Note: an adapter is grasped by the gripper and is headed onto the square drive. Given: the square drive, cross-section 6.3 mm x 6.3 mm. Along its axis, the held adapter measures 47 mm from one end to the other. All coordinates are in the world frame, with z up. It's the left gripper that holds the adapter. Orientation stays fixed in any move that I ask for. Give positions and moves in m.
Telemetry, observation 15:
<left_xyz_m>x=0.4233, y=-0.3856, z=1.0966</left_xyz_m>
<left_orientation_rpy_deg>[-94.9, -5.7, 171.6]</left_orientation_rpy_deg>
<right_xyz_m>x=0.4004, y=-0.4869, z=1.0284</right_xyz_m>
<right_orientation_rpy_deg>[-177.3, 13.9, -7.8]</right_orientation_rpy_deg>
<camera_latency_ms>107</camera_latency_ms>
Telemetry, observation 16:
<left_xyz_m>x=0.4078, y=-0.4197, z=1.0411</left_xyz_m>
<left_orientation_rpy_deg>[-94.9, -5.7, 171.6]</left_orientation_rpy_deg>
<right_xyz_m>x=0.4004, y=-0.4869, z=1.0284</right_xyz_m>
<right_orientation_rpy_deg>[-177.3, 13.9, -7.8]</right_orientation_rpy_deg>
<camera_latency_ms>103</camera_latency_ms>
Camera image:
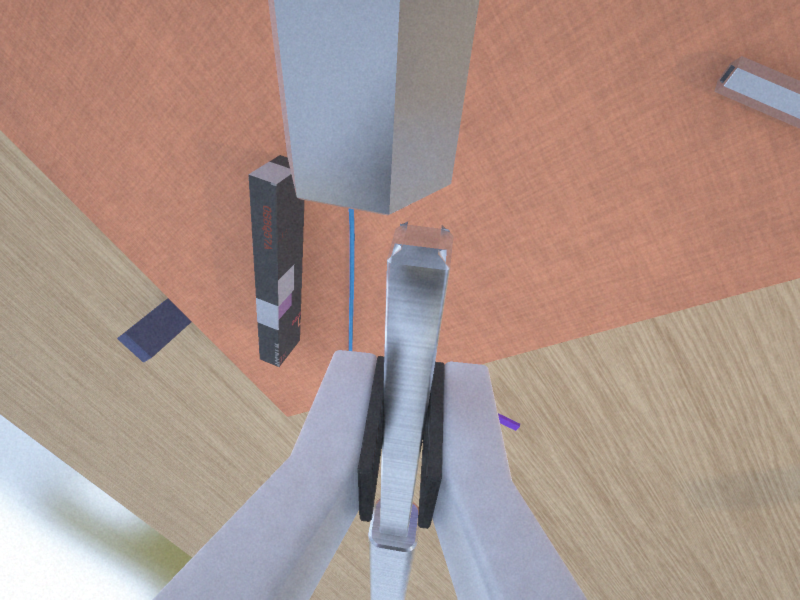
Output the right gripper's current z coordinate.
1.0284 m
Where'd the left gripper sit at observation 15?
x=0.4233, y=-0.3856, z=1.0966
